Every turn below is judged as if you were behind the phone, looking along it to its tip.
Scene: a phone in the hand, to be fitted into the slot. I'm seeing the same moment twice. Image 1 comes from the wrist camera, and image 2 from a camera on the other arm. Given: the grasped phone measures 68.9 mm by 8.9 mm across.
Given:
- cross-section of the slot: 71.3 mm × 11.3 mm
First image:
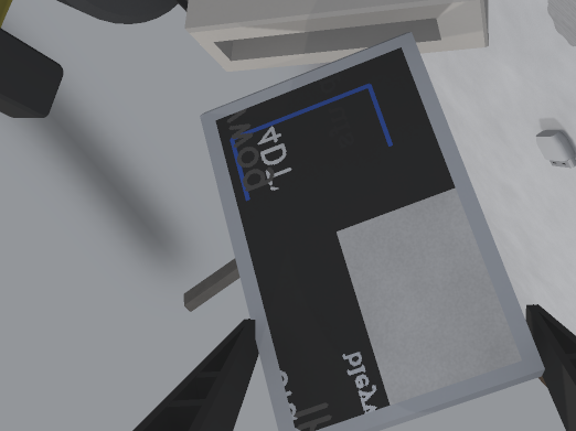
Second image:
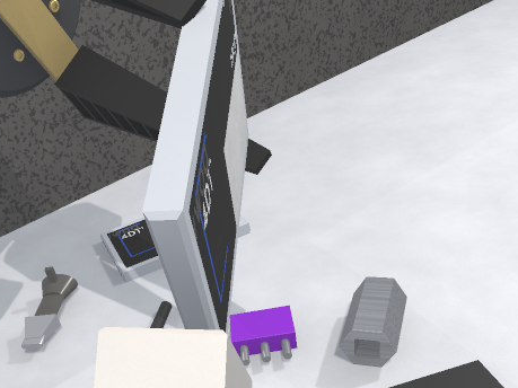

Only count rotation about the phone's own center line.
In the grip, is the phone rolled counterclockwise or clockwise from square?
counterclockwise
